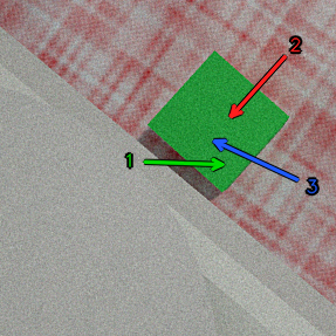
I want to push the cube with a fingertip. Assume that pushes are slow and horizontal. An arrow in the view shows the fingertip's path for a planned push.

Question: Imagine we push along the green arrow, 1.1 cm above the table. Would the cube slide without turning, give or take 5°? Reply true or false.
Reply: false
